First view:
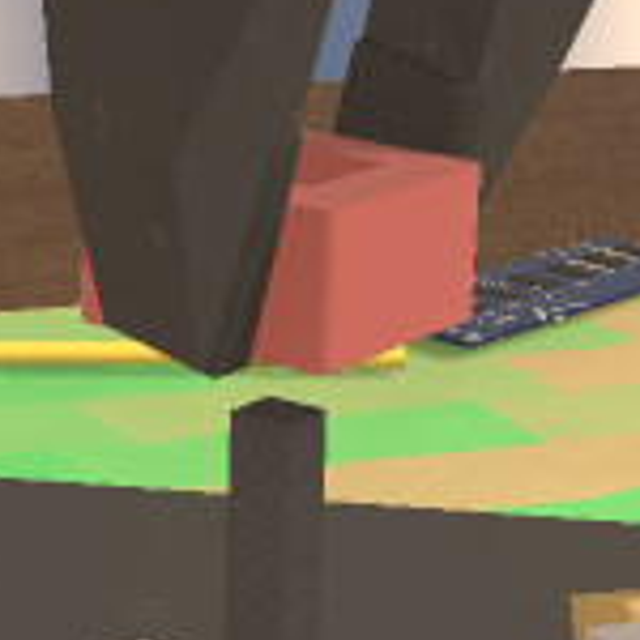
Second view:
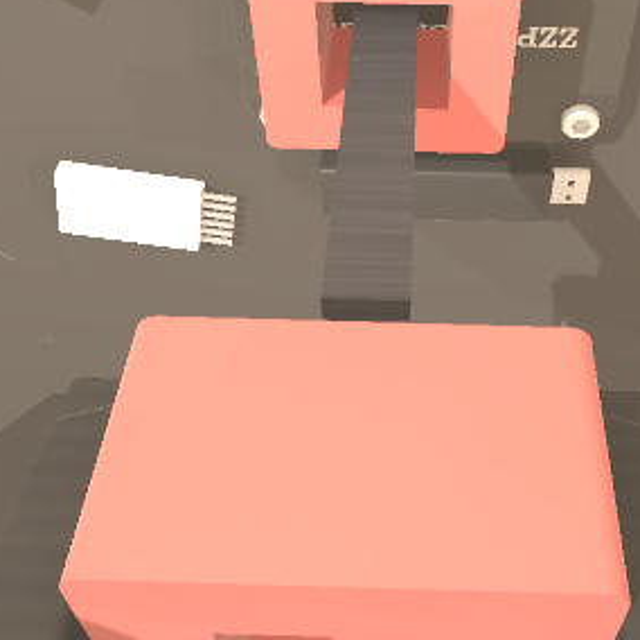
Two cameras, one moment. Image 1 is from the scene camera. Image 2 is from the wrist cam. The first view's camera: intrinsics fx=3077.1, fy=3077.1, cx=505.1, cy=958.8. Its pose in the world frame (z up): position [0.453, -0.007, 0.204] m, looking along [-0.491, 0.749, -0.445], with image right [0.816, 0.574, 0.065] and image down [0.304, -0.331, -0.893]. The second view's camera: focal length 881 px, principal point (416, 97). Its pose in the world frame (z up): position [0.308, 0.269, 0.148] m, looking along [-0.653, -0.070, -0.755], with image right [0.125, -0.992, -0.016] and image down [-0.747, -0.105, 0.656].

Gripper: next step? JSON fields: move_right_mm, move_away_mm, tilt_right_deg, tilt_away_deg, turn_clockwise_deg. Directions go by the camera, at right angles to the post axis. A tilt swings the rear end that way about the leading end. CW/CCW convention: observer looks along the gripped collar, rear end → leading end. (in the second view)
{"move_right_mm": -0.8, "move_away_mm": 0.2, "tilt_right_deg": 0, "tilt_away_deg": 0, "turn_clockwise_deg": 0}
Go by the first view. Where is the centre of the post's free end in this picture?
(278, 410)
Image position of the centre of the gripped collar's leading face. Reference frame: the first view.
(279, 319)
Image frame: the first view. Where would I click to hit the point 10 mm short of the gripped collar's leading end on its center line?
(282, 232)
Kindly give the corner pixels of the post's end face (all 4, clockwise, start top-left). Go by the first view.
(229, 410), (268, 395), (327, 409), (289, 424)
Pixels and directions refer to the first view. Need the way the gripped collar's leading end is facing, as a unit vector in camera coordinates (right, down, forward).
[-0.07, 0.89, 0.44]
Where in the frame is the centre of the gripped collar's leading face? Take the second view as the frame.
(367, 435)
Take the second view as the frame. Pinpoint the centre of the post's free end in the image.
(366, 326)
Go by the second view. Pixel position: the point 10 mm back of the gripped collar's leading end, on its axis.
(359, 560)
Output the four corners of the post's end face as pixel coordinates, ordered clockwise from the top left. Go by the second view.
(320, 298), (410, 301), (409, 352), (324, 350)
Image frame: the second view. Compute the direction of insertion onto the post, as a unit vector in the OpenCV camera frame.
[0.02, -0.66, 0.75]
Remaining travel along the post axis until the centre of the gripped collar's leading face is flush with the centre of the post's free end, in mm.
10.8 mm
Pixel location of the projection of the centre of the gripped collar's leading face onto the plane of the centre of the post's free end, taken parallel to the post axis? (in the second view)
(374, 325)
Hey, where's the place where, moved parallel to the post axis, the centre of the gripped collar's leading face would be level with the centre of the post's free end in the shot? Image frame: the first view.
(276, 411)
